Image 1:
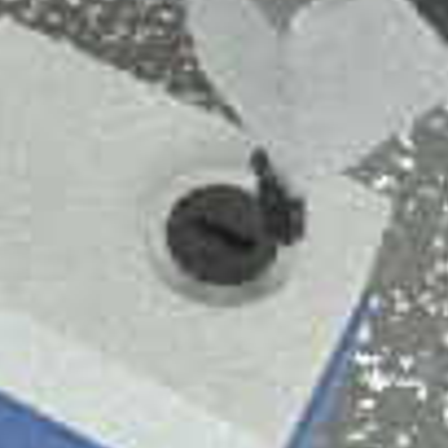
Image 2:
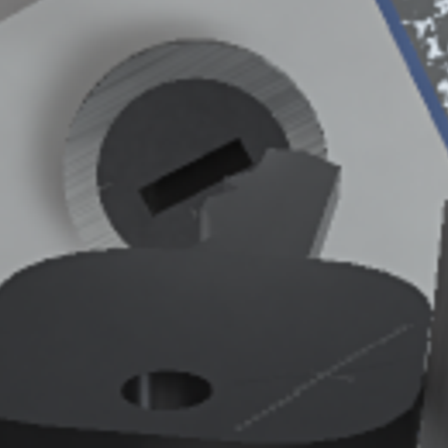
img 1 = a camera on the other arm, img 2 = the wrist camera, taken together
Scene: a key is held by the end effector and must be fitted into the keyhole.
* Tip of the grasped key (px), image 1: (277, 233)
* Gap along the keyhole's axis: 7.0 mm
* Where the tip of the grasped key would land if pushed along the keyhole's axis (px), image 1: (270, 261)
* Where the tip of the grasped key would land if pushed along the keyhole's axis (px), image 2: (282, 138)
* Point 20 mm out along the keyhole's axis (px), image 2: (187, 268)

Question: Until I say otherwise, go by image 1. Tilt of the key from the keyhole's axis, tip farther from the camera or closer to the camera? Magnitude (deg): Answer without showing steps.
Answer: Closer, 4.6°

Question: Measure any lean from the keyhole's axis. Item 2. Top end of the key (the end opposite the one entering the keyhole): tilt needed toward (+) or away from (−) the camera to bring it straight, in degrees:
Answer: 4.6°
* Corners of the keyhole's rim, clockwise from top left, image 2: (137, 189), (239, 136), (253, 164), (152, 216)
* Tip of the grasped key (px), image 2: (285, 164)
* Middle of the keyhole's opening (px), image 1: (222, 234)

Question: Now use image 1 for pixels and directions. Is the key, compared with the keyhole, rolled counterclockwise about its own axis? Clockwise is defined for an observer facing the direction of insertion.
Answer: No

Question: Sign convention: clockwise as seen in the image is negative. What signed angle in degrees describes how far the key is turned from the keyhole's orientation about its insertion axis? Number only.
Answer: -28.1
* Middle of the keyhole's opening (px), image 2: (195, 177)
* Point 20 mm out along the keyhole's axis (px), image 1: (239, 147)
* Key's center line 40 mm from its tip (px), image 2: (157, 441)
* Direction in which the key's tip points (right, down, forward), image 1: [0.10, 0.66, 0.75]

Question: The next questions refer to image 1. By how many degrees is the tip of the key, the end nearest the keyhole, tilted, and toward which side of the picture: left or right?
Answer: 8.6° to the right

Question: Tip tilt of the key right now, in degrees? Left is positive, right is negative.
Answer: -8.6°

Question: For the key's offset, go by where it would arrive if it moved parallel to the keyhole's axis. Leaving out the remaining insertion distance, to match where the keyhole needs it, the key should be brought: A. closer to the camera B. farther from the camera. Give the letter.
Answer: B

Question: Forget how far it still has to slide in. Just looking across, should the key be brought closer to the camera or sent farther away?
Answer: farther away
